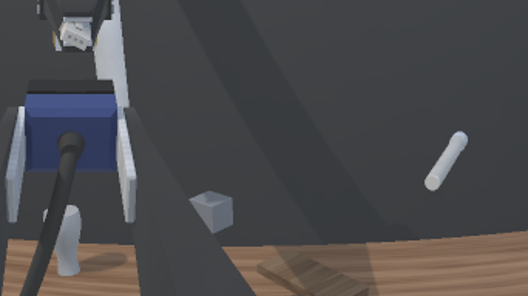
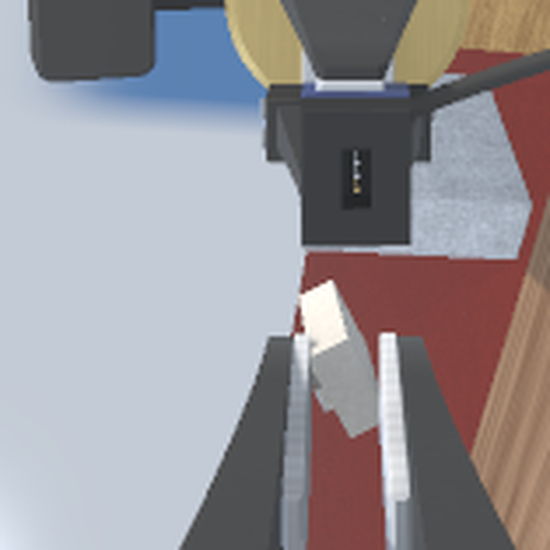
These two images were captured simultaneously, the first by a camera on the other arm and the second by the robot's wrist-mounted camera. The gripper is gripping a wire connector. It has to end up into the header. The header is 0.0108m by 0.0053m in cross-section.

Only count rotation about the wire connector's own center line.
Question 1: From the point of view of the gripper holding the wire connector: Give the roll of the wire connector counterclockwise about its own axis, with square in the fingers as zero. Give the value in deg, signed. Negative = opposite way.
26

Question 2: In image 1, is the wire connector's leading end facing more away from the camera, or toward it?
Toward

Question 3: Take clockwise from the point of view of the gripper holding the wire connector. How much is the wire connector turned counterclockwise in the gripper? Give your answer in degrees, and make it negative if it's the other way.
26

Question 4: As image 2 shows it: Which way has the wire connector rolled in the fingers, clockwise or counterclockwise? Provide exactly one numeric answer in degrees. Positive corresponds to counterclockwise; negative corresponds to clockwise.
26

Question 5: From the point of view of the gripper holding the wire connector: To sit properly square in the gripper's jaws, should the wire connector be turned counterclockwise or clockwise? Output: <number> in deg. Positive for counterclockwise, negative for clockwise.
-26
